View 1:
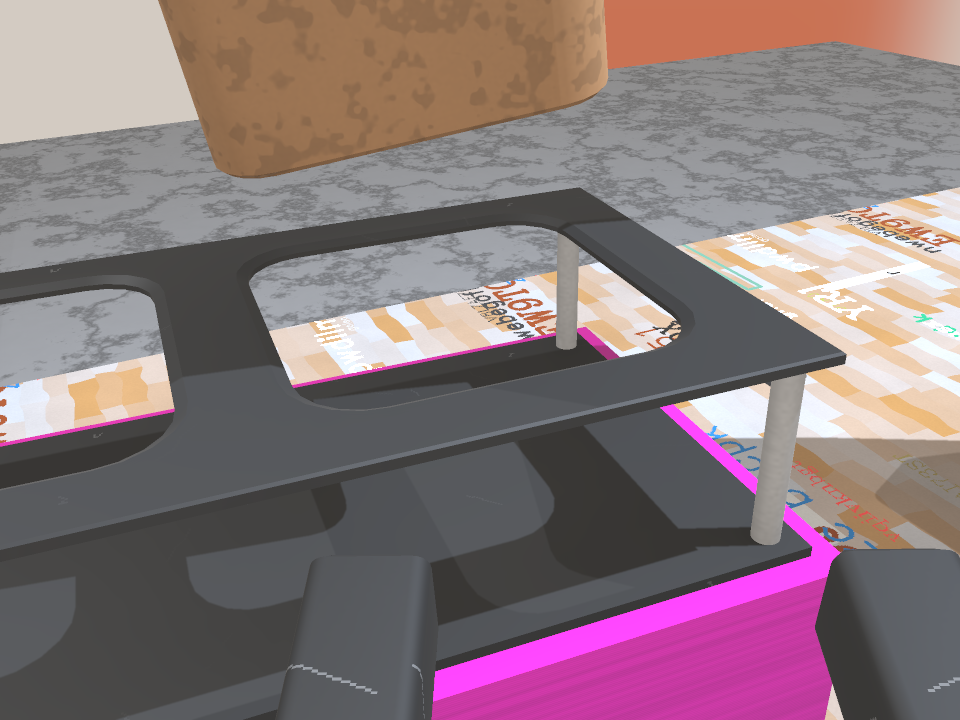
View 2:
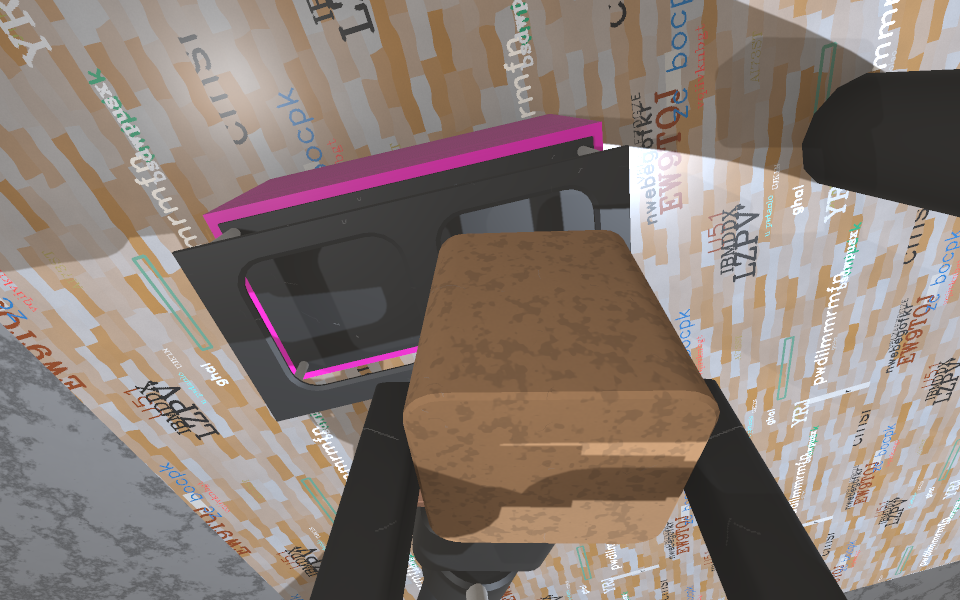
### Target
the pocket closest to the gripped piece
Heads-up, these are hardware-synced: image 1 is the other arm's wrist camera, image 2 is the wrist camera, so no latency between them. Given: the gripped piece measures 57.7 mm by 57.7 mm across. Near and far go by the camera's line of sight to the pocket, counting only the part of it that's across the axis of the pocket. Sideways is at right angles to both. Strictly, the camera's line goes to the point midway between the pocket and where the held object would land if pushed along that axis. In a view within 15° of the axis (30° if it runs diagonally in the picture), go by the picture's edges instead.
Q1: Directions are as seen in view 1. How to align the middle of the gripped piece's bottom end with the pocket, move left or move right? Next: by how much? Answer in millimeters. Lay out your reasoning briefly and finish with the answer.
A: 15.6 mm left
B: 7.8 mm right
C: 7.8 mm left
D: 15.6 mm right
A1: Leading end at [392, 73], pocket at [450, 290]
Gap along the axis ≈ 36.9 mm
Pushed straight in, it lands at [406, 284]
Its miss has a component of 43.7 px left
Scale that way ≈ 5.63 px/mm
Offset = 43.7 / 5.63 = 7.8 mm
=> B

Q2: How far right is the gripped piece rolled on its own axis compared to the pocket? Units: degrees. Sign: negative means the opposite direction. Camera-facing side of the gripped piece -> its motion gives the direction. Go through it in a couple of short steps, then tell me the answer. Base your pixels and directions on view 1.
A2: Across its leading end, its midline runs from [220, 111] to [558, 35]
Matched to the pocket, that would run from [223, 121] to [548, 28]
So it's rolled about 9° left
=> -9

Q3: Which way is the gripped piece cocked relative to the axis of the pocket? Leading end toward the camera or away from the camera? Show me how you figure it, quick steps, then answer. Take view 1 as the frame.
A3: If it were straight, the gripped piece would be seen about 79° from end-on
It's seen about 70° from end-on
Its back end leans 79 - 70 = 9° toward the camera, so its leading end points away from the camera
=> Away

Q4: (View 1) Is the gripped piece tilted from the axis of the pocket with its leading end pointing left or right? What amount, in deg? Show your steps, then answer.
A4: Leading end at [392, 73]
10 mm back along its center line: [379, 10]
If it were straight, that would be at [388, 7]
The difference has a component of 8.2 px left
At about 6.46 px/mm, that's 8.2 / 6.46 = 1.3 mm
Its back end leans asin(1.3 / 10) = 7° that way, so its leading end points right
=> Right, 7 degrees

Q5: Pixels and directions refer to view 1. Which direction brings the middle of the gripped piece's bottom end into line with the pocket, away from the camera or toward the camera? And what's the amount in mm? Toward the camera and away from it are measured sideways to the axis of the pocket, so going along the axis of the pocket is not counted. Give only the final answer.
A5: Toward, 4.1 mm

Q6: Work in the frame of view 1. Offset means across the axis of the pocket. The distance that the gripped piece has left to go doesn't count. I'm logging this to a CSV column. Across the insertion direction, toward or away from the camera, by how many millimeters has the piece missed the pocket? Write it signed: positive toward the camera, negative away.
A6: -4.1
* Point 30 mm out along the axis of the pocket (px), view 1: [443, 120]
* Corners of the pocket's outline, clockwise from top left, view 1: [238, 257], [542, 210], [711, 332], [307, 417]
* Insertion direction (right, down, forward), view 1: [0.03, 0.88, 0.47]
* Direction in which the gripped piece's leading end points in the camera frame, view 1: [0.14, 0.78, 0.61]
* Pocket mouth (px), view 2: [525, 275]
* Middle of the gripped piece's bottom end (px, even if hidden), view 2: [529, 307]
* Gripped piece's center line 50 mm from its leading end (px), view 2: [544, 433]
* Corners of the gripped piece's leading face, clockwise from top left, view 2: [439, 235], [626, 230], [600, 363], [455, 365]
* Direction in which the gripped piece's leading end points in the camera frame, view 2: [0.03, -0.59, 0.81]
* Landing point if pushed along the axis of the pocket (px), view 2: [509, 265]
